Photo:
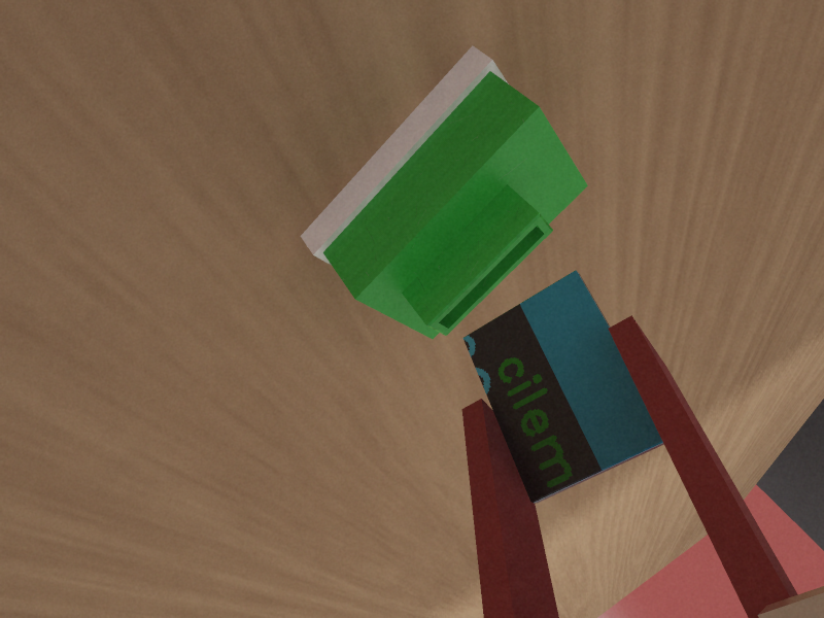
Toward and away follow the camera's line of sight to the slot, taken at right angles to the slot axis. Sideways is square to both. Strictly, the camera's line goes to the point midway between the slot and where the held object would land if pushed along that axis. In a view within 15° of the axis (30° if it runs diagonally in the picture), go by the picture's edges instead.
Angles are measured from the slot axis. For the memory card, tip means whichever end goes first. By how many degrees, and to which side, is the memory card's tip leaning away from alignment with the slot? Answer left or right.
15 degrees, right

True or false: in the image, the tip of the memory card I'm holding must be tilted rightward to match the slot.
False
